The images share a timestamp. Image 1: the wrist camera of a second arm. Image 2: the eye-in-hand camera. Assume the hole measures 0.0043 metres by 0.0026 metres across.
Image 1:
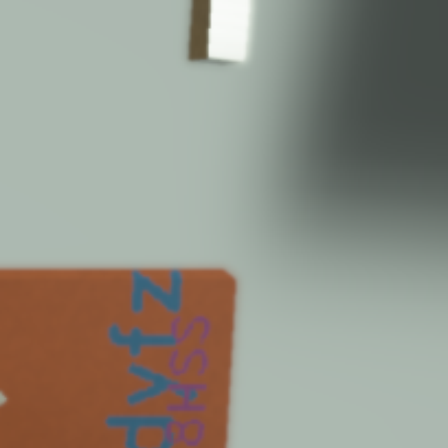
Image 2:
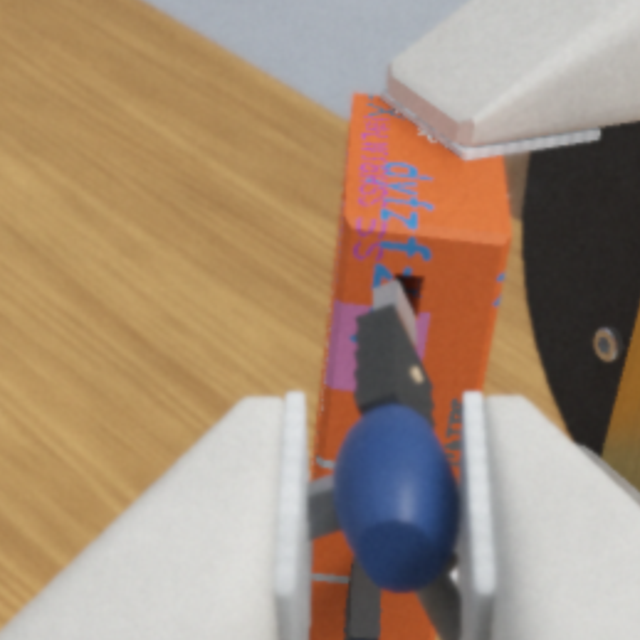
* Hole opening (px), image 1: [110, 268]
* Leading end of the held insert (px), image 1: [215, 62]
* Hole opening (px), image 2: [405, 296]
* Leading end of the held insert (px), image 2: [394, 302]
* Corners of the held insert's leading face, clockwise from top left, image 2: [372, 287], [397, 278], [415, 316], [390, 325]
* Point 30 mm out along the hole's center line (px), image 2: [406, 484]
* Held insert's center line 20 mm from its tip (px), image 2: [396, 436]
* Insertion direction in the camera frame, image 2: [0.01, -0.61, 0.80]
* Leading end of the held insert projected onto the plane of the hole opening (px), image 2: [394, 218]
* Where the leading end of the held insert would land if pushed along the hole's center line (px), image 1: [204, 269]
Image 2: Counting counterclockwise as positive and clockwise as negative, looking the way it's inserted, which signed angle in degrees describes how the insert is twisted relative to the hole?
30°
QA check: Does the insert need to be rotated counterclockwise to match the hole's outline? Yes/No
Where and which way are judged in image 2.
No
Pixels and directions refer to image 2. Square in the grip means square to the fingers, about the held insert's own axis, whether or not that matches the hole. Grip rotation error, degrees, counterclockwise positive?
+23°
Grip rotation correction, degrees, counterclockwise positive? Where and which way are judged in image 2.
-23°
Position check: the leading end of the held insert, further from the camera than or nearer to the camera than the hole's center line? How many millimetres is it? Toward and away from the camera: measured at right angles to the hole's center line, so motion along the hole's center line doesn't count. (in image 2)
8 mm nearer
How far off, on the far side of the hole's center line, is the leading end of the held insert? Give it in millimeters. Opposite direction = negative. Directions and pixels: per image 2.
-8
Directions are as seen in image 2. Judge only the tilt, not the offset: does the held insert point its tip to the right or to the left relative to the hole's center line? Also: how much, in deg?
1° left
